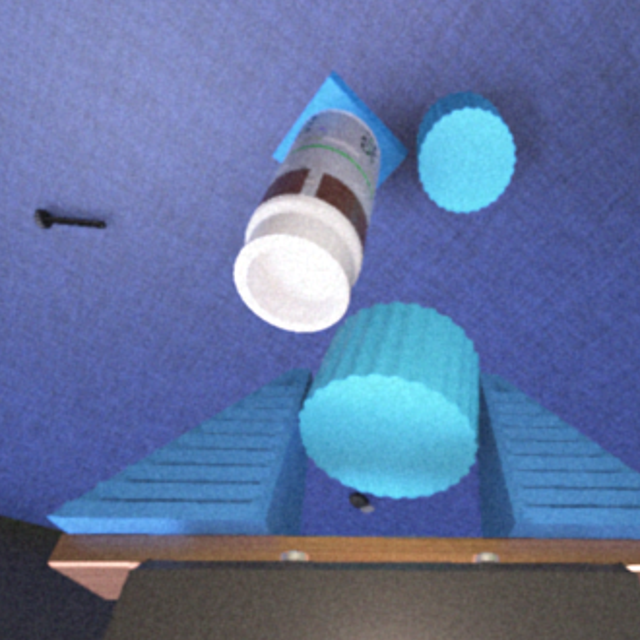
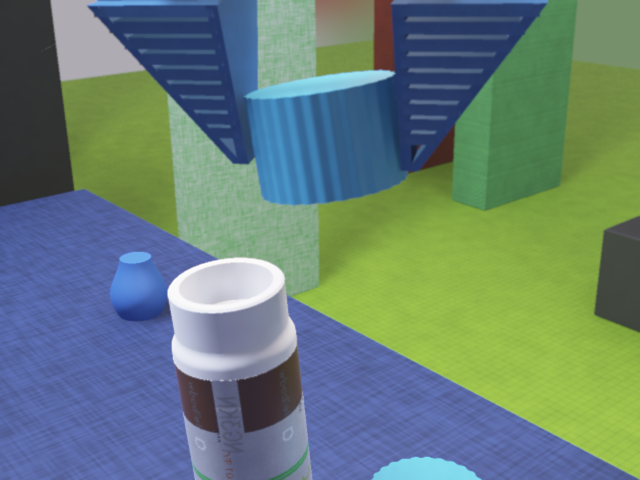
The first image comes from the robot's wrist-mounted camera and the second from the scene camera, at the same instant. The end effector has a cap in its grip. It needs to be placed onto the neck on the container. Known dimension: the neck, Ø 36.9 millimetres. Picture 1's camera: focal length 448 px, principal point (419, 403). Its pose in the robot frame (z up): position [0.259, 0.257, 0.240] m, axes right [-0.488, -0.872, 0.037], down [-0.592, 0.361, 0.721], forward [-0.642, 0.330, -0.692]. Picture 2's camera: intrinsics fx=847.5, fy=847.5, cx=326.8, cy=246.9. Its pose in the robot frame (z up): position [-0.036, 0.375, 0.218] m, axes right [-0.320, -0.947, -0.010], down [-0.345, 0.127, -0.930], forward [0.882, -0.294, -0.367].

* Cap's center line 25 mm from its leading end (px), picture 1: (389, 432)
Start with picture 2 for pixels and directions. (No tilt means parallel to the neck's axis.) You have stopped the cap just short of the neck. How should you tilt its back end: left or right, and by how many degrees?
Right, 3°
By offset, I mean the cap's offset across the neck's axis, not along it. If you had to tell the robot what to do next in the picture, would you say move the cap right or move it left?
I'd say move it left.
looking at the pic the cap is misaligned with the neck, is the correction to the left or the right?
to the left
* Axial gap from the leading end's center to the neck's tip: 33 mm
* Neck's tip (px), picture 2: (226, 282)
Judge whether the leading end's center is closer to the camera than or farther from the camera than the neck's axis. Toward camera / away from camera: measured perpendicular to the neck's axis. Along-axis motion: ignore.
Closer
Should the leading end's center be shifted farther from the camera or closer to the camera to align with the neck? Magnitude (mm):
Farther, 13 mm
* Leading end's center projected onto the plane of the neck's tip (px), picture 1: (408, 296)
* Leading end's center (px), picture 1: (403, 368)
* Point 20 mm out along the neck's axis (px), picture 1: (278, 328)
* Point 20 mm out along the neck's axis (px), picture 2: (217, 224)
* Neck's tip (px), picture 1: (292, 289)
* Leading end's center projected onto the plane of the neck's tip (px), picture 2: (343, 287)
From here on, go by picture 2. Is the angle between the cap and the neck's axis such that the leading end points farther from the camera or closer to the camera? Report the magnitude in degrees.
Closer, 8°
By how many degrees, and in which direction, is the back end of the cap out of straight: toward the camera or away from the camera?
8°, away from the camera
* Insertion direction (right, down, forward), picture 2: [0.08, 0.91, 0.41]
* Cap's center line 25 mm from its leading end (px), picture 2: (321, 98)
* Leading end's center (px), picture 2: (334, 184)
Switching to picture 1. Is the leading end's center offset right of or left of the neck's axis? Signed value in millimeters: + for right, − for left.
37
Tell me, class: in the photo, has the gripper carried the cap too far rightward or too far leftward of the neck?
It has carried it too far rightward.
